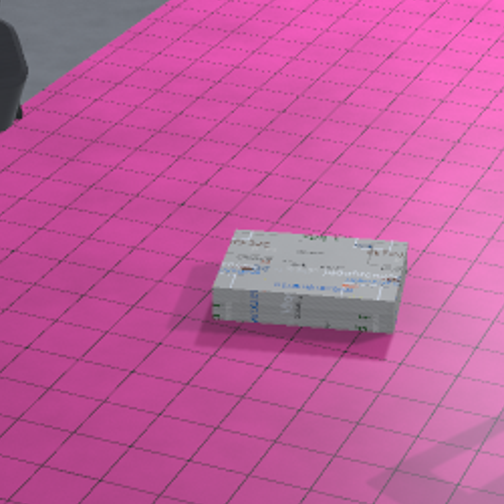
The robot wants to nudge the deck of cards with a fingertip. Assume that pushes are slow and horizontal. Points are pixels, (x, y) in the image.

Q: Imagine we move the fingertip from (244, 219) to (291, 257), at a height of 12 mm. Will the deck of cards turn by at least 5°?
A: Yes.
